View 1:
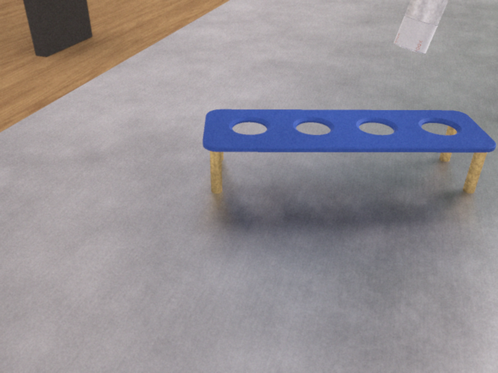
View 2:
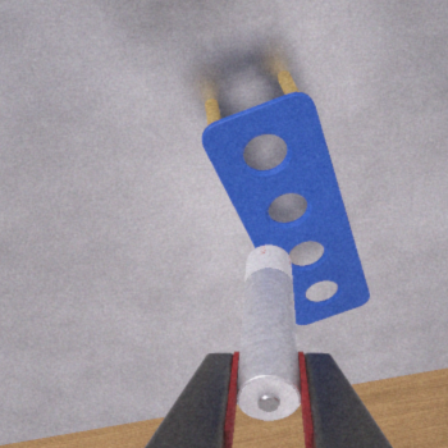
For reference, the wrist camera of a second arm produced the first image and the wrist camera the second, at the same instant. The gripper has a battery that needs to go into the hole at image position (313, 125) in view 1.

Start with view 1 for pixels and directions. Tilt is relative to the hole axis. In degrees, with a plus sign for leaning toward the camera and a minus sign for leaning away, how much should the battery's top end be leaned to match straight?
+10°

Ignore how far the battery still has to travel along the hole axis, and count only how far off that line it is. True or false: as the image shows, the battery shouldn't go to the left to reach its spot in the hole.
False

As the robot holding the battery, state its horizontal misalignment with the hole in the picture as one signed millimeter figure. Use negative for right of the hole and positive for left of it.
-36.1 mm

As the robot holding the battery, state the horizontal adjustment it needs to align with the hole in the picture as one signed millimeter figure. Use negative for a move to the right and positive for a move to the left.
+36.1 mm

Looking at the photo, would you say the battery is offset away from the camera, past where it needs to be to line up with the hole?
Yes

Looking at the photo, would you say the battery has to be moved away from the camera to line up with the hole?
No

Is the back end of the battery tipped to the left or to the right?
right
